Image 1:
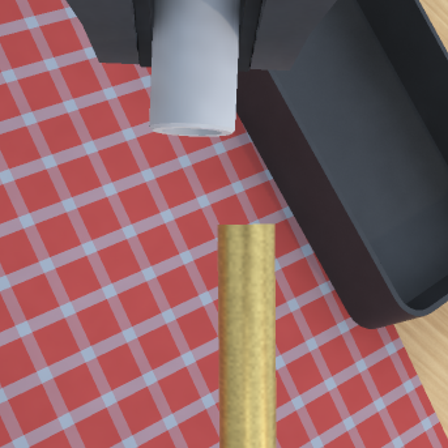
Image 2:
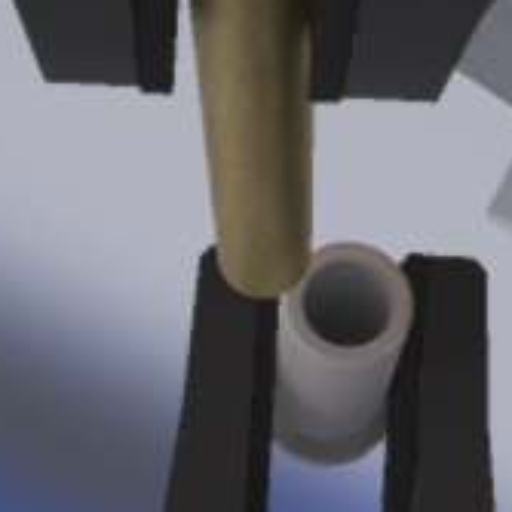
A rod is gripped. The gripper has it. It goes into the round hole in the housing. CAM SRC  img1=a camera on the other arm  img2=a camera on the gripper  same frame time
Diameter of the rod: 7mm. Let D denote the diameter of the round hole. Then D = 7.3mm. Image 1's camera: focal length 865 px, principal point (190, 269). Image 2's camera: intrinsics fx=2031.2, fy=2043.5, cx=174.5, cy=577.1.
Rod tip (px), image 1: (246, 224)
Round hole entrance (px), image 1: (191, 131)
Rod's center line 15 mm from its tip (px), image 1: (247, 347)
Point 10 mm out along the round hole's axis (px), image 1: (188, 214)
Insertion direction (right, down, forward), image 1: [0.04, -1.00, -0.04]
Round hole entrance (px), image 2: (348, 302)
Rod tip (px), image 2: (264, 253)
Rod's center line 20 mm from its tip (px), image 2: (259, 146)
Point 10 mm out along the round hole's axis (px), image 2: (358, 260)
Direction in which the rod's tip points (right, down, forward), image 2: [0.06, 0.19, 0.98]
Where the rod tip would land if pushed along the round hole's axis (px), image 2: (259, 299)
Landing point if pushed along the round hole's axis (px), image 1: (250, 134)
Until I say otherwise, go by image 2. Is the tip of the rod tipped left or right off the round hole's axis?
Right
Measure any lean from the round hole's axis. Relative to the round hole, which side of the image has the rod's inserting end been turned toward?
Right
